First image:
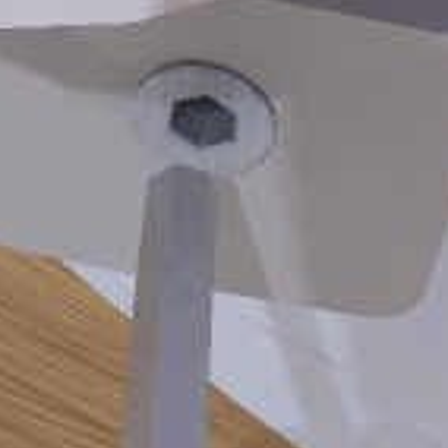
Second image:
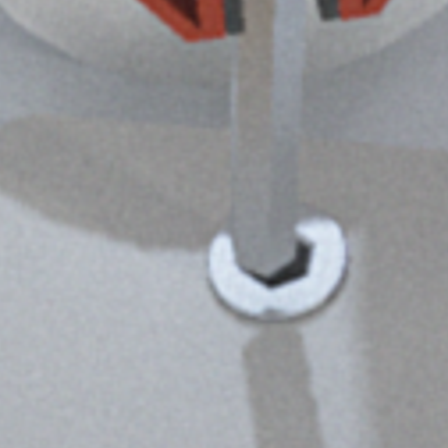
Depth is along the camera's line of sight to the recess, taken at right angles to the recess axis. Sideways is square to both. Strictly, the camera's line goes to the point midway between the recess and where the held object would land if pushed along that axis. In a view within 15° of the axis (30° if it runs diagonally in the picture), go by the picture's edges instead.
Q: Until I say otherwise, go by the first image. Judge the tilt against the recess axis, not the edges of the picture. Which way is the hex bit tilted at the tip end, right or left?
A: Left
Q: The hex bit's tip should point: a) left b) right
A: b
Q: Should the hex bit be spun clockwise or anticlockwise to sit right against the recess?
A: clockwise
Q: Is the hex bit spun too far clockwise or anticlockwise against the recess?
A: anticlockwise
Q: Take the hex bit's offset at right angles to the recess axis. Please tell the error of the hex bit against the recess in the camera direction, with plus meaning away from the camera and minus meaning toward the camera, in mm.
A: +3.5 mm
